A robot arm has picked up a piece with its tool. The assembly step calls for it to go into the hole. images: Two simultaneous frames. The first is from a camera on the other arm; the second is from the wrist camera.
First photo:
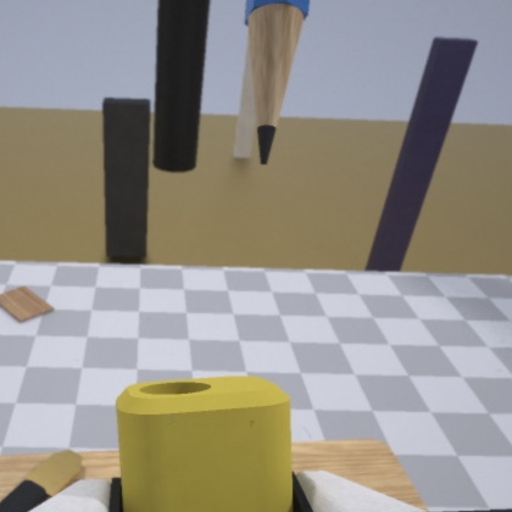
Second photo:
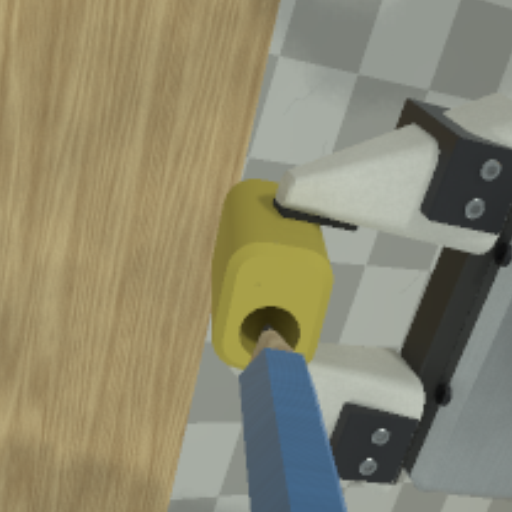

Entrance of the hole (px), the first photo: [175, 388]
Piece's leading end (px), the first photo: [263, 163]
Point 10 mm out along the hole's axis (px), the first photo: [172, 326]
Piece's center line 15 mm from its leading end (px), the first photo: [271, 70]
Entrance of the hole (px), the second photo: [269, 333]
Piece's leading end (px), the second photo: [267, 327]
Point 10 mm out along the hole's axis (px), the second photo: [272, 357]
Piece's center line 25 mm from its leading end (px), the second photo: [278, 387]
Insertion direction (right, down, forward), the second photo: [-0.02, -0.47, 0.88]
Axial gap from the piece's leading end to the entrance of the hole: 35.9 mm
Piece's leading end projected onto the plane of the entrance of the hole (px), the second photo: [258, 242]
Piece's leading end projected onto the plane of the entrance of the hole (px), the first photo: [270, 375]
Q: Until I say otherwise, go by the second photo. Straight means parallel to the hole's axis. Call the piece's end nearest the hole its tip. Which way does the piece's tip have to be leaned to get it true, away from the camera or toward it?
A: Toward
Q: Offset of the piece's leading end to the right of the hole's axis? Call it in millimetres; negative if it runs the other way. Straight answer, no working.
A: -0.2
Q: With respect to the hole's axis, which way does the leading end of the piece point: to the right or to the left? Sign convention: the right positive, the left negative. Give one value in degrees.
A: -1
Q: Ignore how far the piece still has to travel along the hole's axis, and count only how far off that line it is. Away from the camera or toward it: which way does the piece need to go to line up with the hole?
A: away
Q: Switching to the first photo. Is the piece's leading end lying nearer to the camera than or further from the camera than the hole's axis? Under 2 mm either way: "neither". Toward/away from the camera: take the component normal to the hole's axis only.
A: Further
